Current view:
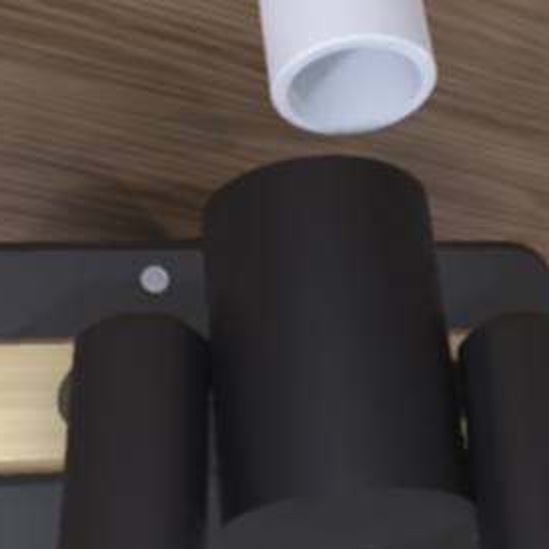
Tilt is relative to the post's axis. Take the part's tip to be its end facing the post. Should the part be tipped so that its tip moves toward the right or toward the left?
Its tip should move toward the left.
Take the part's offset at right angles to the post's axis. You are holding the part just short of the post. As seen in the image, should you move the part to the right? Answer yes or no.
Yes
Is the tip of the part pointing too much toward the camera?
Yes
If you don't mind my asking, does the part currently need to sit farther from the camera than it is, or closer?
closer
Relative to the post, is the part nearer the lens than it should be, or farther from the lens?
Farther
